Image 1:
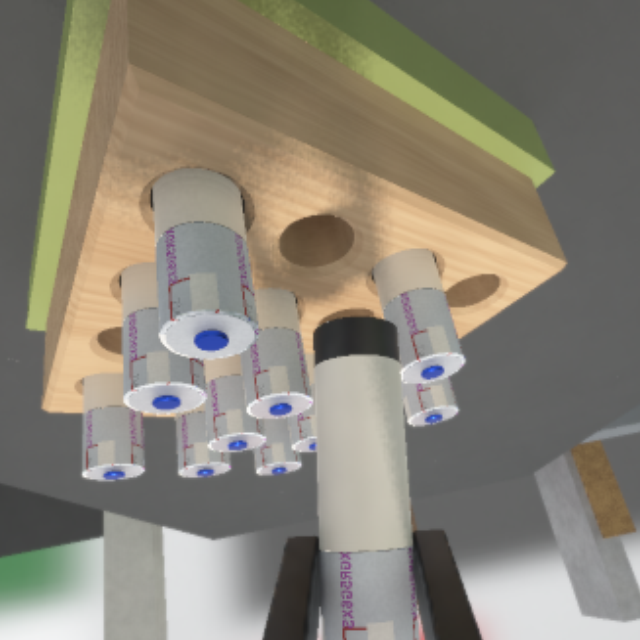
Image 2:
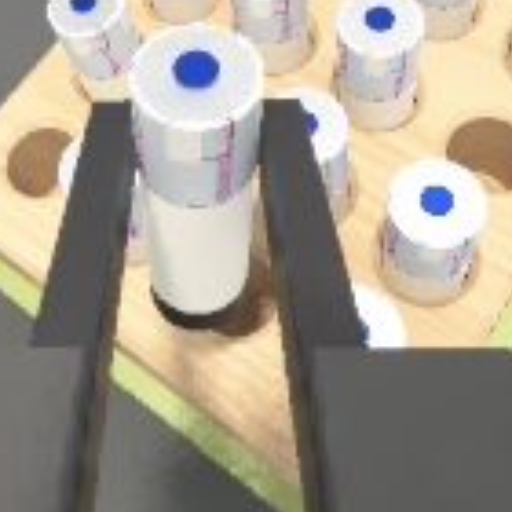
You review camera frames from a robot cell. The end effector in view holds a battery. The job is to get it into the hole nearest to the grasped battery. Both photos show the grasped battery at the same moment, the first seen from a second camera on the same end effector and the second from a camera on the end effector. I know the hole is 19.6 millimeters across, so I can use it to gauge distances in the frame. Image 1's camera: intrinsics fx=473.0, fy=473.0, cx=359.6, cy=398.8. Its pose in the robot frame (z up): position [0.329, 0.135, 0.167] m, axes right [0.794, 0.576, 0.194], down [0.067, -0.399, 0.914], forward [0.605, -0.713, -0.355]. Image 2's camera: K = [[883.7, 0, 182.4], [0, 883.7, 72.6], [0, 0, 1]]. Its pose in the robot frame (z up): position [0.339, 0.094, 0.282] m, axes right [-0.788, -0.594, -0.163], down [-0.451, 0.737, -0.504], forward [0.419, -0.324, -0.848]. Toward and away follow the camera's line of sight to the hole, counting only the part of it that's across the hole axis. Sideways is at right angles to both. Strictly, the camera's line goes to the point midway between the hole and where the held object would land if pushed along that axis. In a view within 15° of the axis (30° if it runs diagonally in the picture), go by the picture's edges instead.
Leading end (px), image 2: (197, 286)
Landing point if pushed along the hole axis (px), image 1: (331, 224)
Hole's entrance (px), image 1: (318, 248)
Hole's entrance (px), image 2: (235, 291)
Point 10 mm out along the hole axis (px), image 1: (324, 281)
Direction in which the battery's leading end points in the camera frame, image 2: [0.02, 0.63, 0.78]
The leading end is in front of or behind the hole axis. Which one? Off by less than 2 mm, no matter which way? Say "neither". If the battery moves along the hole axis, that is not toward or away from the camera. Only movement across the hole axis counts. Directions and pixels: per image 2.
In front
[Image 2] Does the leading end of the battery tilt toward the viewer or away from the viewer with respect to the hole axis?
Toward
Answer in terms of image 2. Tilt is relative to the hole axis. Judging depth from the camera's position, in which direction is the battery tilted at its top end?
Away from the camera's position
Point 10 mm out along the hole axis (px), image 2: (229, 277)
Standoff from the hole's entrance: 29.6 mm
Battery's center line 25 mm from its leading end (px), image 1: (361, 446)
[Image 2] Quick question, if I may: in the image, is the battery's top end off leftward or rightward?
It is off 10.9° rightward.
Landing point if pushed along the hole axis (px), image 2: (217, 326)
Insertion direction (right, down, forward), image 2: [0.16, 0.50, 0.85]
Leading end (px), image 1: (355, 331)
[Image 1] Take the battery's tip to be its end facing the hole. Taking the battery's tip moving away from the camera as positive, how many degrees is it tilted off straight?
-8.0°
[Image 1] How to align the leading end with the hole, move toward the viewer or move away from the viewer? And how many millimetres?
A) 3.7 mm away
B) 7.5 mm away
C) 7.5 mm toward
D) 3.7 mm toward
B
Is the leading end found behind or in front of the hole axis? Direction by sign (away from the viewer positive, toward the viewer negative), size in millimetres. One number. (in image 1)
-7.5
